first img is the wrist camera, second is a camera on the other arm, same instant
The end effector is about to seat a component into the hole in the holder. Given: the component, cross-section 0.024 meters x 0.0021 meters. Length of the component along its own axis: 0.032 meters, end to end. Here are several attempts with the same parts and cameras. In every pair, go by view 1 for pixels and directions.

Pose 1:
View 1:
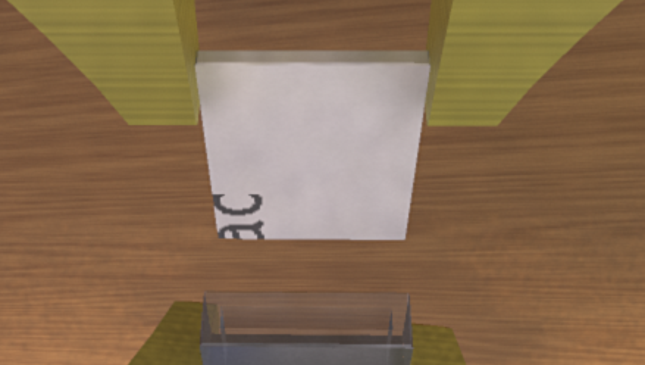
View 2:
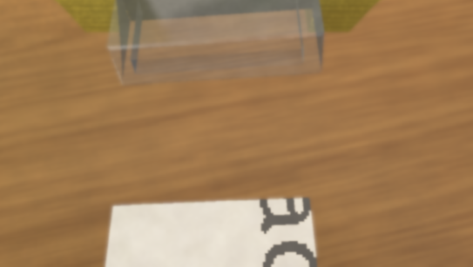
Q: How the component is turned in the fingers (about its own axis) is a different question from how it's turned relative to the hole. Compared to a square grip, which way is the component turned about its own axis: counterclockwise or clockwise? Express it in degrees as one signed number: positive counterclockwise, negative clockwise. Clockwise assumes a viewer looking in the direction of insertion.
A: 0.0
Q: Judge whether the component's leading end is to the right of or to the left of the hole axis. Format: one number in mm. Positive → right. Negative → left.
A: 0.7
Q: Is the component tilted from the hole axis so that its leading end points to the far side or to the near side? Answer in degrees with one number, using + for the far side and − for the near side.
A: -0.1
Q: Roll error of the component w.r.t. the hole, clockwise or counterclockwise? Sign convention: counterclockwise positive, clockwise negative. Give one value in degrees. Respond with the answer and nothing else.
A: 0.0
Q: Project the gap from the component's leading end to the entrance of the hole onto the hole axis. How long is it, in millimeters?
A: 22.6 mm

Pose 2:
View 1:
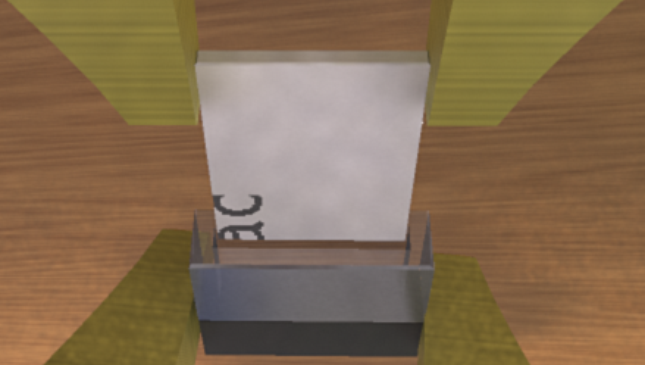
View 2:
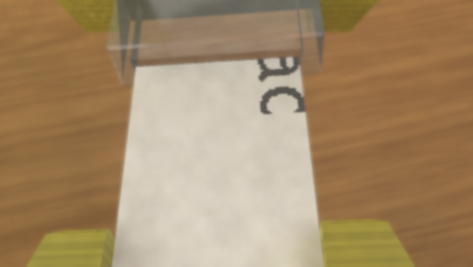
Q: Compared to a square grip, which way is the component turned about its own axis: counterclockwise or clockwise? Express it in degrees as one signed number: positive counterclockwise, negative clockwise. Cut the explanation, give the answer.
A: 0.0
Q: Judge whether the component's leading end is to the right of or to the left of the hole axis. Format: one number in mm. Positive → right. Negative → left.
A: 0.0
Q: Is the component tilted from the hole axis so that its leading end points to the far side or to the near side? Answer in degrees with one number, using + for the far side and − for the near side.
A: 0.0
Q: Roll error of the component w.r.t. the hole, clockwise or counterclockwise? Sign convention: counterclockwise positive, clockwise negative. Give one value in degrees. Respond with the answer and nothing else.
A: 0.0
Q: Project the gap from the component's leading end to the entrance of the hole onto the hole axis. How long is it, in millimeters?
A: 0.7 mm

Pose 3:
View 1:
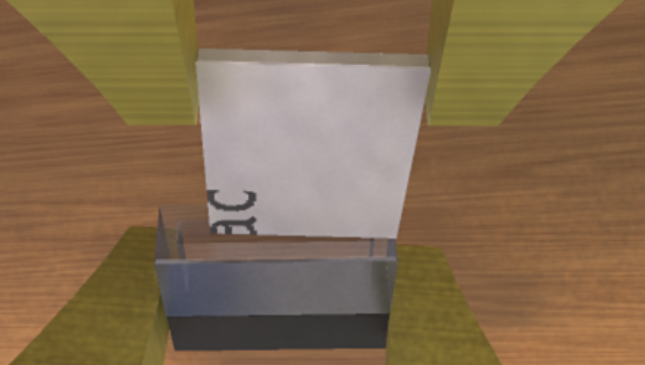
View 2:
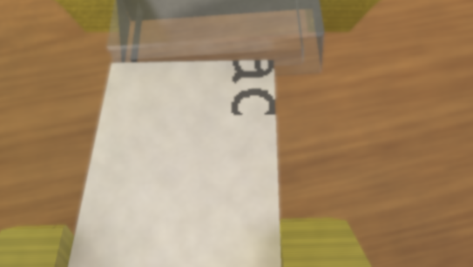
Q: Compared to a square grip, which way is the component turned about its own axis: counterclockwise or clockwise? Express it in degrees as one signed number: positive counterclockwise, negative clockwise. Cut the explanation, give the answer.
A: 0.0
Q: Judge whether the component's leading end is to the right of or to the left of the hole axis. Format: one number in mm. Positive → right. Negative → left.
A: 3.6
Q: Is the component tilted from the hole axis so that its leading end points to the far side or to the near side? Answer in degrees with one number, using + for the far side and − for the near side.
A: 1.4
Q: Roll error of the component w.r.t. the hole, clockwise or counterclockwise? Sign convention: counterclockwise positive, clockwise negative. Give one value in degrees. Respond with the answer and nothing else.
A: -1.5
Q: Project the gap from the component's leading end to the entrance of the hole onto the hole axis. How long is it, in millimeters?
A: 0.6 mm
